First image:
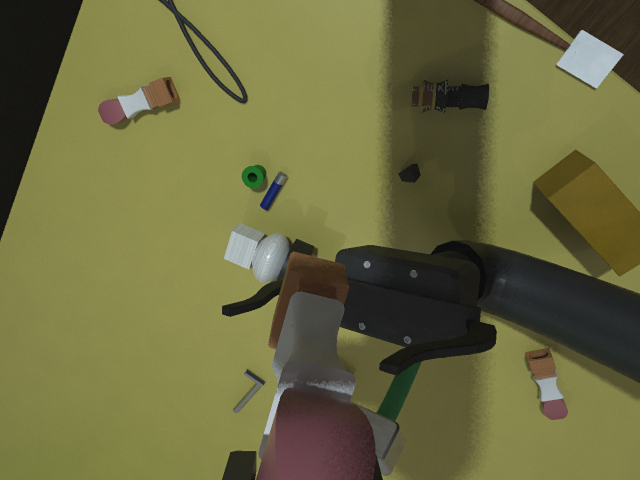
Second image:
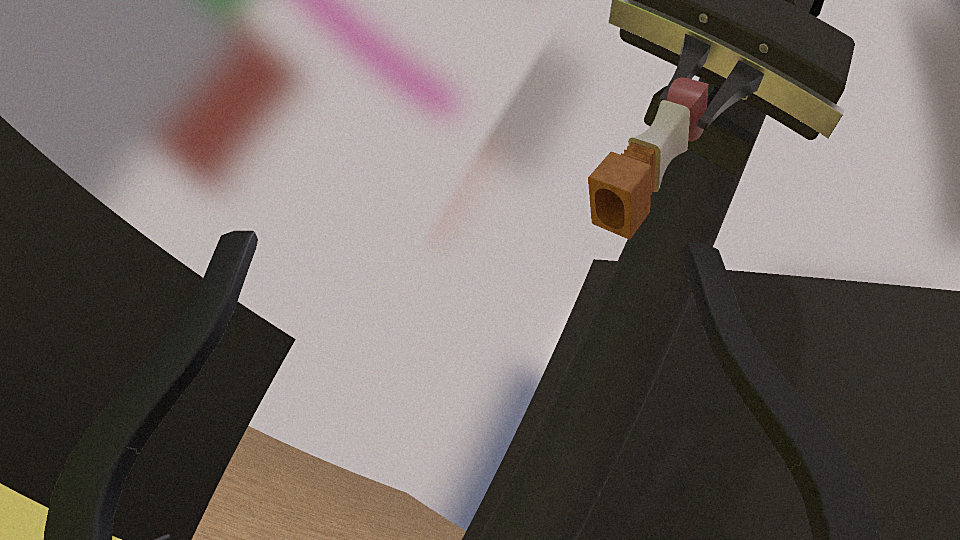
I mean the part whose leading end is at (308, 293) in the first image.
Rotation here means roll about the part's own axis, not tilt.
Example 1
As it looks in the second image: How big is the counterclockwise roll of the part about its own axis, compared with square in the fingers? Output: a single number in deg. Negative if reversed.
13.9
